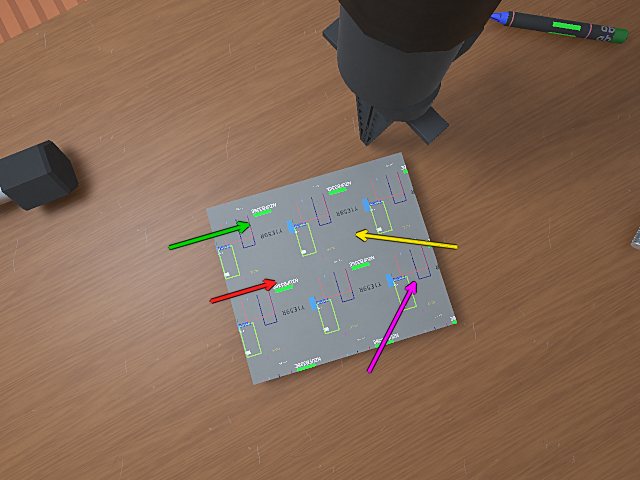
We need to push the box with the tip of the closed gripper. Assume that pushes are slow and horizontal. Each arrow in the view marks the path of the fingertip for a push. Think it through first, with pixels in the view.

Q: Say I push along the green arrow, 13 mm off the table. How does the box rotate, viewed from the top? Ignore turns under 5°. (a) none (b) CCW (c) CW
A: Center of mass: [329, 265]
Path: [170, 247] to [247, 225]
Looking along the push, its line passes 58 mm left of the center of mass.
Pushing on the left turns it clockwise.
Answer: c
